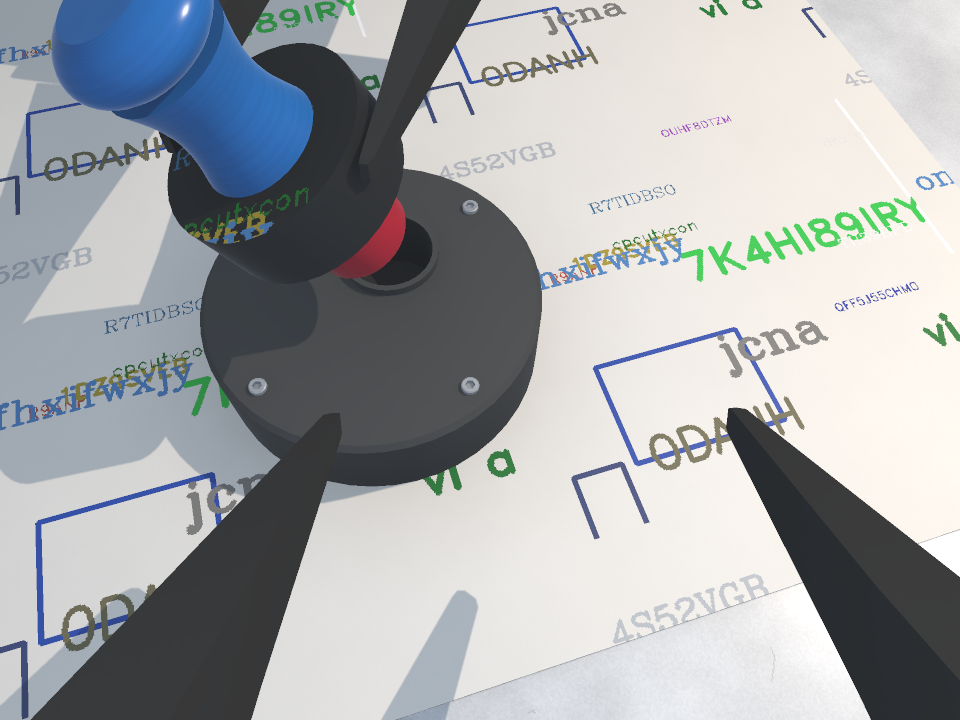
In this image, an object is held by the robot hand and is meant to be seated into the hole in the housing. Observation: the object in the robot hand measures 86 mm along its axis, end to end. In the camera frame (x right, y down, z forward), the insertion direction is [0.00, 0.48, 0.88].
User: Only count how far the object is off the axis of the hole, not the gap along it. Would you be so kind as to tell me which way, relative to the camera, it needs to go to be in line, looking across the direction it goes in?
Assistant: Away from the camera
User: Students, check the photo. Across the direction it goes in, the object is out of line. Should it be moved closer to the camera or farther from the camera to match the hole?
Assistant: Farther
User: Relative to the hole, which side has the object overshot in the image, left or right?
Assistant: Left
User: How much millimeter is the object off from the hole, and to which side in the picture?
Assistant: 6.3 mm to the left
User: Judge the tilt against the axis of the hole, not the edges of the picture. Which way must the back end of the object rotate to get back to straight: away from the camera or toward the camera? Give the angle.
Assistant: Away from the camera, 2°
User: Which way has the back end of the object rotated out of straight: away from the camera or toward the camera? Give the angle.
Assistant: Toward the camera, 2°
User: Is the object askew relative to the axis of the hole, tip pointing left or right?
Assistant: Right
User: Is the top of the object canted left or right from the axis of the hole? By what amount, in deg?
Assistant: Left, 25 degrees
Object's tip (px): (364, 235)
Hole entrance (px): (389, 249)
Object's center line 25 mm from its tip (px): (309, 186)
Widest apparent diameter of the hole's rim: 87 px
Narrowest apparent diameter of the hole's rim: 69 px
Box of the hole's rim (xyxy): [345, 216, 432, 285]
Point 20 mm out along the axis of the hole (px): (382, 206)
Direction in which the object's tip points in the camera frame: [0.40, 0.34, 0.85]
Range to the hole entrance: 23.6 cm
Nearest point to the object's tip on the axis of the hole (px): (379, 192)
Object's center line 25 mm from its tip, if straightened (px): (350, 170)
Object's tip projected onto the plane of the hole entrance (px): (375, 290)
